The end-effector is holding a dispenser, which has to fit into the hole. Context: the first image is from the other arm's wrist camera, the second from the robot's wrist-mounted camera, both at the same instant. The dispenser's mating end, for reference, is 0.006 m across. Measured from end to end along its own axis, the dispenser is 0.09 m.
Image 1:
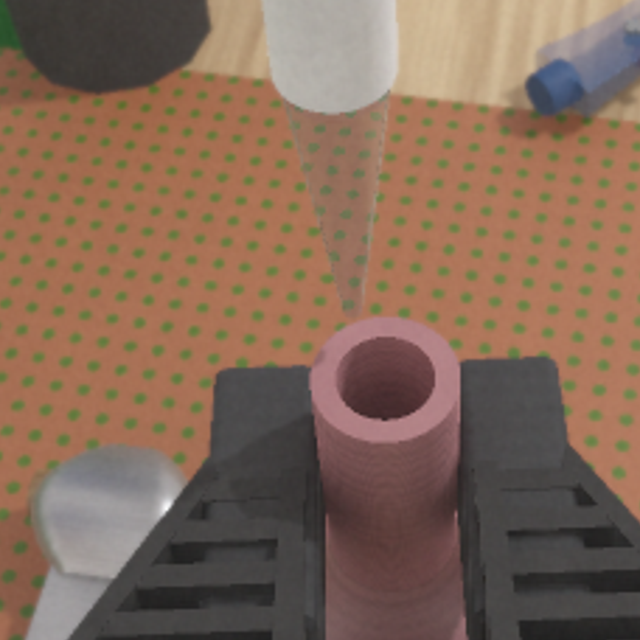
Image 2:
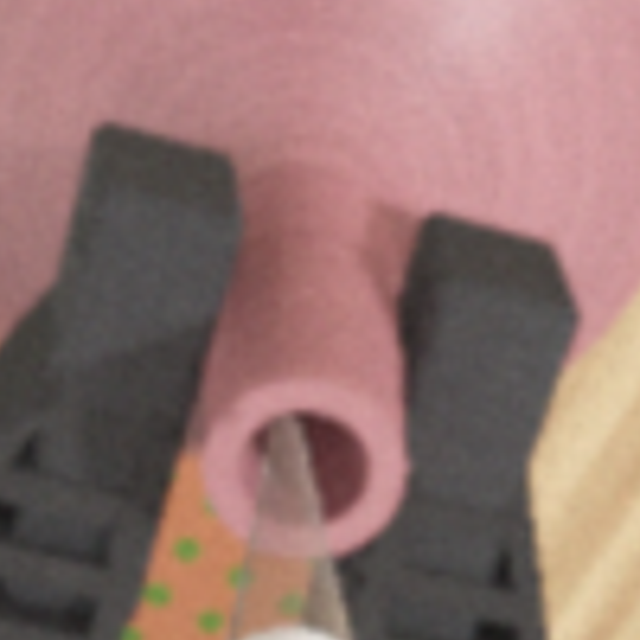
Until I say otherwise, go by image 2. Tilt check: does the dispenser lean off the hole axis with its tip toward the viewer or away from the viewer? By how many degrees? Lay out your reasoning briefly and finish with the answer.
If it were straight, the dispenser would be seen about 31° from end-on
It's seen about 31° from end-on
Its rear end leans 31 - 31 = 0°
So: 0°

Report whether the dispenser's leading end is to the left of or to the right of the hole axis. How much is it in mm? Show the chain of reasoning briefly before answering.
Tip at (285, 427), hole at (303, 470)
Gap along the axis ≈ 2.7 mm
Pushed straight in, it lands at (285, 397)
Its miss has a component of 17.3 px to the left
Scale that way ≈ 20.7 px/mm
Offset = 17.3 / 20.7 = 0.8 mm
So: 0.8 mm left

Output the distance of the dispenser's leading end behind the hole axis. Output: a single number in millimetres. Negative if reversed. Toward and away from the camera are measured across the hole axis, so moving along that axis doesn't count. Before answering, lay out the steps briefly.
Image 2: tip at (285, 427), hole at (303, 470)
Image 1: tip at (352, 311), hole at (385, 377)
Let g be the gap along the axis, d the offset away from image 2's camera, and s the offset to the right in image 2
s ≈ -0.8 mm
In image 2 it looks -2.0 mm out along the axis: 0.52 g + 0.85 d = -2.0
In image 1 it looks 4.5 mm out along the axis: 0.56 g - 0.8 d + 0.24 s = 4.5
Solving: g = 2.7 mm, d = -4.0 mm
So: -4.0

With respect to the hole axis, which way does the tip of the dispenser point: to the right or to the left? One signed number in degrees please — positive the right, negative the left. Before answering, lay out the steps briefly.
Tip at (285, 427)
10 mm back along its center line: (287, 544)
If it were straight, that would be at (287, 544)
The difference has a component of 0.0 px to the left
At about 22.13 px/mm, that's 0.0 / 22.13 = 0.0 mm
Its rear end leans asin(0.0 / 10) = 0° that way
So: 0
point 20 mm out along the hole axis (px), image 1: (375, 172)
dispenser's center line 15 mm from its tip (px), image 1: (340, 154)
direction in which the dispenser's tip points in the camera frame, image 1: [0.02, 0.58, 0.81]
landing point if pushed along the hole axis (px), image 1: (354, 335)
